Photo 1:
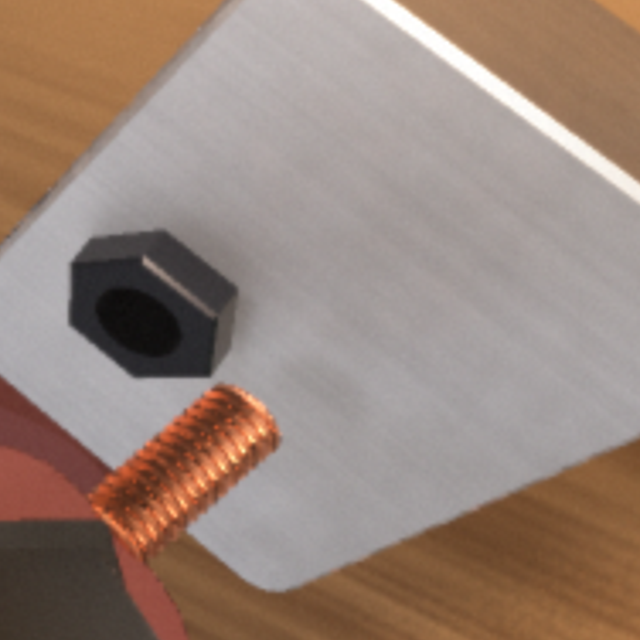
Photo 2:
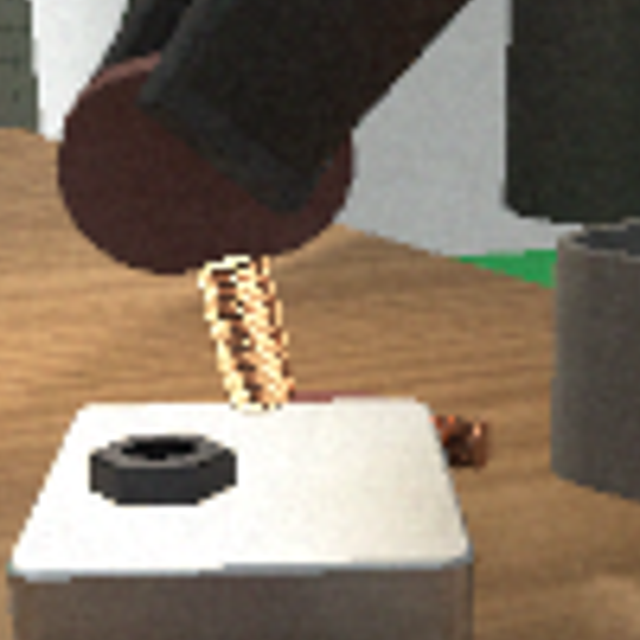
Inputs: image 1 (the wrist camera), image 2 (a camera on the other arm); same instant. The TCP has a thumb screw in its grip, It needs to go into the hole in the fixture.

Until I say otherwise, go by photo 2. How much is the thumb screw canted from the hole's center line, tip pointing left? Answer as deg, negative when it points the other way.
-10

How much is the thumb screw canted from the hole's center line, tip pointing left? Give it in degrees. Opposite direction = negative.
-10

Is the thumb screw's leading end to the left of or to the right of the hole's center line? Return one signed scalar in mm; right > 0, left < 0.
12.2

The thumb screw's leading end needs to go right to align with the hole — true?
no

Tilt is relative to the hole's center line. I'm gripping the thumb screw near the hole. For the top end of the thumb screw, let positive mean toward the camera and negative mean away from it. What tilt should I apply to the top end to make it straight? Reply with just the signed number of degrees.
-14

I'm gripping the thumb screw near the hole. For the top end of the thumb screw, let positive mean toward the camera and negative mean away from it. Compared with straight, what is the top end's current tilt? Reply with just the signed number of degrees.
14

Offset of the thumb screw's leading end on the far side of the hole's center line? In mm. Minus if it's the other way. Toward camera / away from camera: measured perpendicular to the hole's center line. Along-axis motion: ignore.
4.3

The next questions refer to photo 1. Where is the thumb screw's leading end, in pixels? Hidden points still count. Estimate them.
[246, 415]

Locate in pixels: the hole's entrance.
[137, 322]

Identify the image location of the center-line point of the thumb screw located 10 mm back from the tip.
[170, 482]

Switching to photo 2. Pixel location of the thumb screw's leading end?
[263, 398]

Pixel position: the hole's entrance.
[160, 449]

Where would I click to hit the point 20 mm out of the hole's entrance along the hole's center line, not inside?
[148, 272]

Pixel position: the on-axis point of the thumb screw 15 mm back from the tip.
[235, 279]

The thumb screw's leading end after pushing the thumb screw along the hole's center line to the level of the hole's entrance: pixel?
[265, 436]

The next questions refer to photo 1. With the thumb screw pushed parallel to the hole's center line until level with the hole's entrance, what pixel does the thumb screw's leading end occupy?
[267, 383]
